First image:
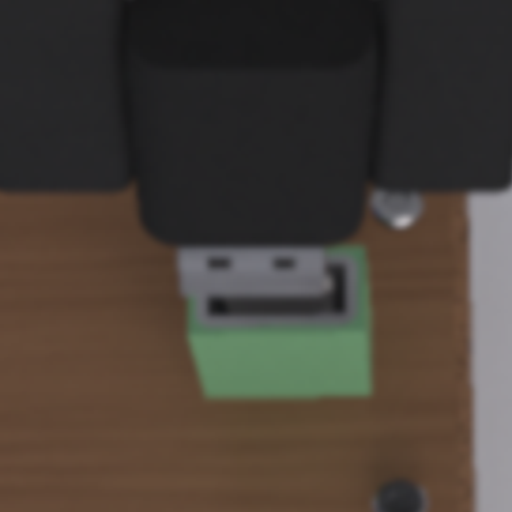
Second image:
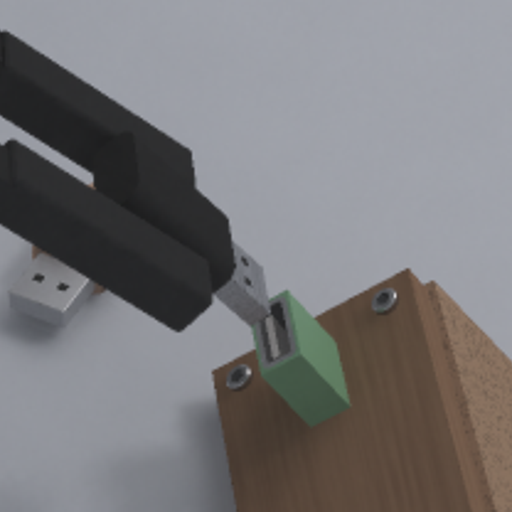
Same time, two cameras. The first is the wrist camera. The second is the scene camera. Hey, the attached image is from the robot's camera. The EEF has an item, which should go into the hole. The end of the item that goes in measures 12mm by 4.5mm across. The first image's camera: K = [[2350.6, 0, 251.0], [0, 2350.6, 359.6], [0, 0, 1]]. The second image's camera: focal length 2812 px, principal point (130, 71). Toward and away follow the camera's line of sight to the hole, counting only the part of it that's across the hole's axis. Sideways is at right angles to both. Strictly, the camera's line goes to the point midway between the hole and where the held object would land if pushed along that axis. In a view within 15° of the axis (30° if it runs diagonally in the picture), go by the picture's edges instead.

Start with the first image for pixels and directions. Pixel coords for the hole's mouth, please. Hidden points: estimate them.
(276, 290)
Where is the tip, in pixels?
(251, 273)
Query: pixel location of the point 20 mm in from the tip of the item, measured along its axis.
(251, 146)
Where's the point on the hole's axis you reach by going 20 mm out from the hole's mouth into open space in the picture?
(259, 197)
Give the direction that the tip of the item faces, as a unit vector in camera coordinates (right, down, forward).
[0.00, 0.45, 0.89]
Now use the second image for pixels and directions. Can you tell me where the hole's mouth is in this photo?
(274, 332)
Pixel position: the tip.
(257, 297)
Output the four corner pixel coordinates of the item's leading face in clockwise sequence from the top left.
(242, 281), (263, 267), (271, 314), (250, 328)
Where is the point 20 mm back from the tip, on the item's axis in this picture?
(181, 230)
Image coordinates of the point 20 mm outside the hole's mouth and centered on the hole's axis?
(212, 266)
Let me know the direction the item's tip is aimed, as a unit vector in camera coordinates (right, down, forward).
[0.64, 0.59, 0.49]
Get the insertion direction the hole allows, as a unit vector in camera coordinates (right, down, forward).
[0.54, 0.60, 0.59]
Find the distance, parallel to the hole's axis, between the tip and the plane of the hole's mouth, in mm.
10.4 mm
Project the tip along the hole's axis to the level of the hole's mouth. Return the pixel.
(288, 331)
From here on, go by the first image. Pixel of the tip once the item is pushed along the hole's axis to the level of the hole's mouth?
(260, 318)
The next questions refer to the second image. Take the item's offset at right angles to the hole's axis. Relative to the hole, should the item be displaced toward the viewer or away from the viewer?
Away from the viewer
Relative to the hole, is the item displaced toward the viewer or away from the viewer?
Toward the viewer
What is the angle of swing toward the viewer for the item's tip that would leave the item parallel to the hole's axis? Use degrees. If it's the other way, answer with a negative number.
-7
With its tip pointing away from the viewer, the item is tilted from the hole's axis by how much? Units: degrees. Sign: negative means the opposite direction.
-7
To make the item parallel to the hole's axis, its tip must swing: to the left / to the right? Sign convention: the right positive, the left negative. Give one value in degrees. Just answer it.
-4
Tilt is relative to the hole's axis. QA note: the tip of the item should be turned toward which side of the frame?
Left
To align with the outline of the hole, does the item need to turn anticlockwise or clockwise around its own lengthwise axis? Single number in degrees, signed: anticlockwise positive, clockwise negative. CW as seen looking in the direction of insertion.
-1
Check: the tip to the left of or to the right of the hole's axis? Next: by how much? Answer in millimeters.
1.9 mm right
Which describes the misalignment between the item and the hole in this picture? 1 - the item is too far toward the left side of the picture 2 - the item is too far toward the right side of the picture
2
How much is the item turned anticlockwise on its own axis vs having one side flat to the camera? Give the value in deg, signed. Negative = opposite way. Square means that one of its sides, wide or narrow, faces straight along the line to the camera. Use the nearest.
-25
